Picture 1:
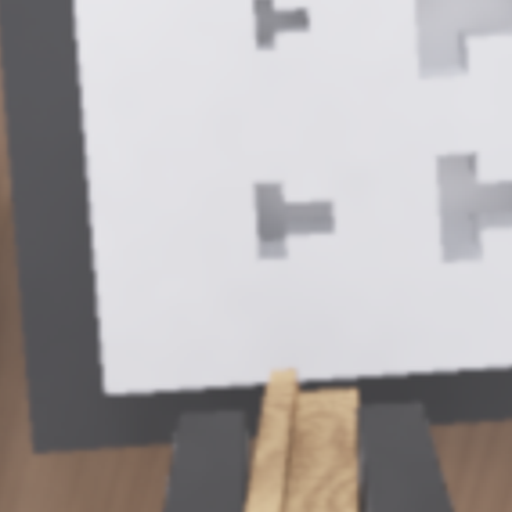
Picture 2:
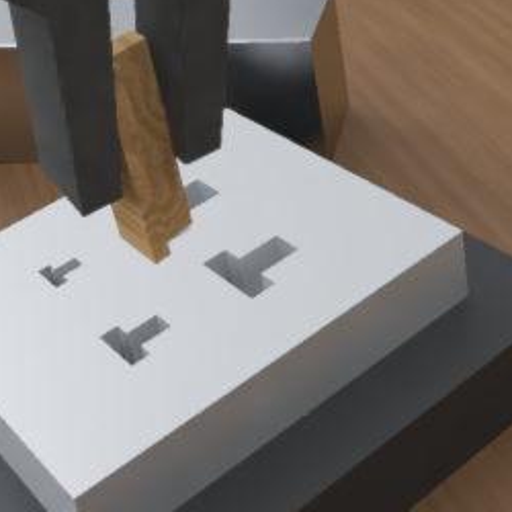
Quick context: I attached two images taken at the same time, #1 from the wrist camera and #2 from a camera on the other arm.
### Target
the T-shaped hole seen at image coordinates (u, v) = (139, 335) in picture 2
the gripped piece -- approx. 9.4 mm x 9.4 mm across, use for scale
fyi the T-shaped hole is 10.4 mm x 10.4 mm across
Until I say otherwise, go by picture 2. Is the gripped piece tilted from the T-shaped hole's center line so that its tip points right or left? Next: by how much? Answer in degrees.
2° right
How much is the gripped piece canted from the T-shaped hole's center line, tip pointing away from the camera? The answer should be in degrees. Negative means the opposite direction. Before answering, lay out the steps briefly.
If it were straight, the gripped piece would be seen about 55° from end-on
It's seen about 51° from end-on
Its rear end leans 55 - 51 = 4° closer to the camera, so its tip points farther from the camera
Final answer: 4
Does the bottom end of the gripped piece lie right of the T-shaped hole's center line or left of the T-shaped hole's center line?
Right
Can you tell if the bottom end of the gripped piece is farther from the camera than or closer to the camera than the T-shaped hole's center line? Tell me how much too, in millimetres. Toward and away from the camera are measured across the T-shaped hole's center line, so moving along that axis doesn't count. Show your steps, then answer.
Picture 2: tip at (162, 234), T-shaped hole at (139, 335)
Picture 1: tip at (315, 407), T-shaped hole at (295, 219)
Let g be the gap along the axis, d the offset away from picture 2's camera, and s the offset to the right in picture 2
s ≈ 7.4 mm
In picture 2 it looks 13.5 mm out along the axis: 0.77 g + 0.64 d - 0.01 s = 13.5
In picture 1 it looks 20.7 mm out along the axis: 0.24 g - 0.89 d + 0.39 s = 20.7
Solving: g = 28.0 mm, d = -12.5 mm
Final answer: 12.5 mm closer
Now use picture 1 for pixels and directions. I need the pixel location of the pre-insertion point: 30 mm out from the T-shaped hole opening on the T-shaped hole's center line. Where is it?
(296, 286)
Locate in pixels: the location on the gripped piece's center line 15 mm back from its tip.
(310, 474)
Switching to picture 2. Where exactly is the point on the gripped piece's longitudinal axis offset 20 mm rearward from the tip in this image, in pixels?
(133, 129)
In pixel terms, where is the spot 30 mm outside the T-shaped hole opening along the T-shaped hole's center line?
(103, 192)
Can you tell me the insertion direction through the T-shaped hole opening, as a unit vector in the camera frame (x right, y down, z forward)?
[0.18, 0.88, 0.43]
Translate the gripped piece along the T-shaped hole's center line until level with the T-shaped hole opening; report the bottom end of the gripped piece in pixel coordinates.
(194, 373)
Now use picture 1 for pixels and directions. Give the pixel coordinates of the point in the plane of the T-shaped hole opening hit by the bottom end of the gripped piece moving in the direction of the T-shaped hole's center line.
(311, 325)
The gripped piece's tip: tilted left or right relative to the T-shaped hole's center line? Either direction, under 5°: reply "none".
none
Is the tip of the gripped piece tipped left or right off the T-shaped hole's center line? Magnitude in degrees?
3° right
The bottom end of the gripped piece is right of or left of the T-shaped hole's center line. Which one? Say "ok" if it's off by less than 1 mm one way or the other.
Right
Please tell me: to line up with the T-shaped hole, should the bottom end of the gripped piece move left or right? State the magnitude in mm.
1.5 mm left
